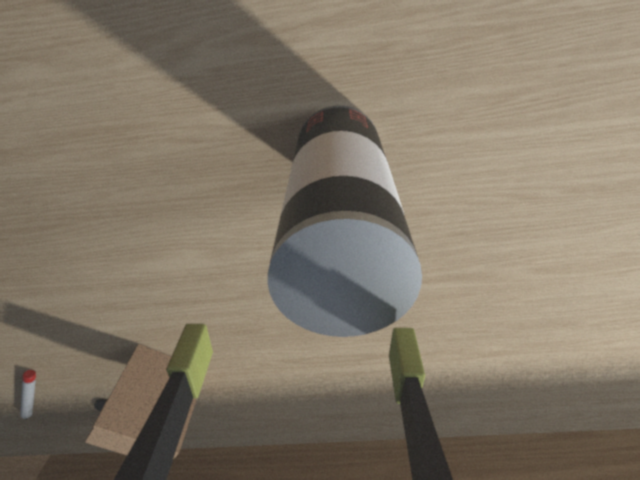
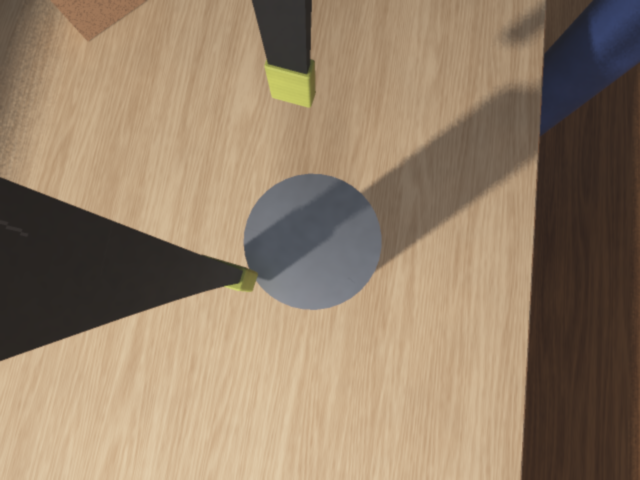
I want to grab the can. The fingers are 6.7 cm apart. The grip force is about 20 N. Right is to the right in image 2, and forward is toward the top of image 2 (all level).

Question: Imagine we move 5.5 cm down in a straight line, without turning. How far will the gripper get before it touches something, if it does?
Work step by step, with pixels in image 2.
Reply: Path of the gripper's tip: [265, 181] to [280, 214]
Height above the table: 13.9 cm to 8.4 cm
After 0.6 cm, a finger hits the can at [254, 277].
Answer: About 0.6 cm
